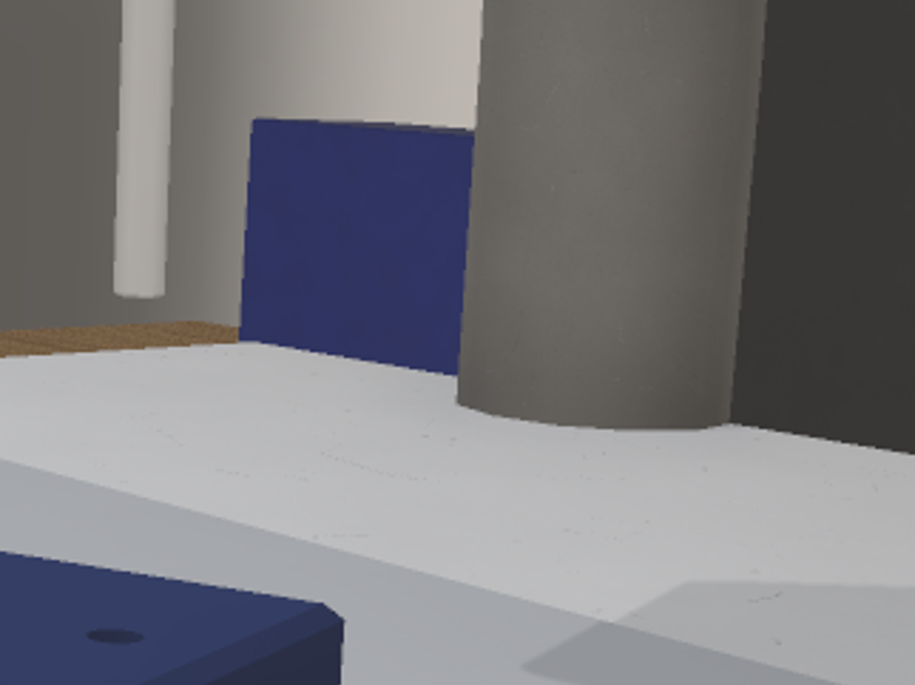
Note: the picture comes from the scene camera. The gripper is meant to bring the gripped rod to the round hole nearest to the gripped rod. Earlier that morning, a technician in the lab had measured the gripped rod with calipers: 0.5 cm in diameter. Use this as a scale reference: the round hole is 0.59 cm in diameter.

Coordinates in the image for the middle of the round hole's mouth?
[115, 636]
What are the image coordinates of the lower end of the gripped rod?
[138, 295]
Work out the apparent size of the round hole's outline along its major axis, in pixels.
58 px
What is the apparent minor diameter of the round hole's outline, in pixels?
14 px
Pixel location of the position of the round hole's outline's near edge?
[114, 643]
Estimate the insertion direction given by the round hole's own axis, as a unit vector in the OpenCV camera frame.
[-0.06, 0.98, 0.19]
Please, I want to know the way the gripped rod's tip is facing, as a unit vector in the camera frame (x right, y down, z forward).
[-0.04, 0.98, 0.20]
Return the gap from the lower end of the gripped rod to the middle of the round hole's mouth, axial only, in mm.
34.6 mm
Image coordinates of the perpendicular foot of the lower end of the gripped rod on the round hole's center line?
[132, 294]
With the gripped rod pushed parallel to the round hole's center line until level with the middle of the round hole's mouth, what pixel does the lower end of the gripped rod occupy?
[121, 638]
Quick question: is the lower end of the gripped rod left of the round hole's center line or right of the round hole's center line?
right
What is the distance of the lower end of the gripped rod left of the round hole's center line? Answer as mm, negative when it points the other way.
-0.6
